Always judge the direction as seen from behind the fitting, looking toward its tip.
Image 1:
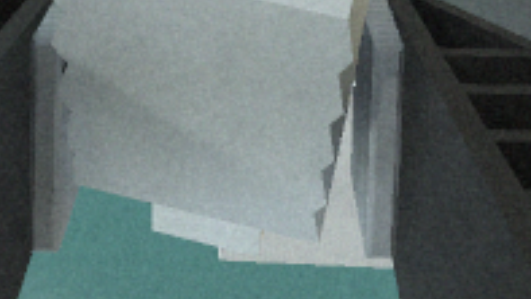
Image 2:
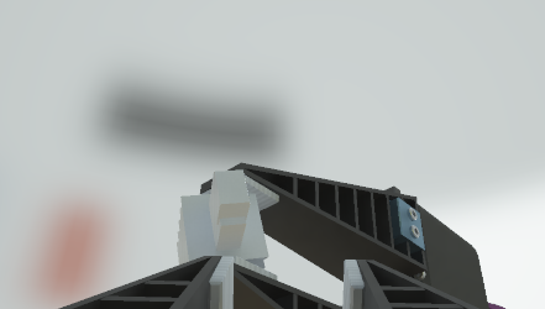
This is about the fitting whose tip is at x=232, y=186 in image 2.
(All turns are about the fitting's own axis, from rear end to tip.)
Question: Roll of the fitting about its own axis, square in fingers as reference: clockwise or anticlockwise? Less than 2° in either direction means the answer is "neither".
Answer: clockwise
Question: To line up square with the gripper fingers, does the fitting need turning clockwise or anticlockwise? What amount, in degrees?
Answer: 12° anticlockwise
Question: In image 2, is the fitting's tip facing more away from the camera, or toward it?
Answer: toward
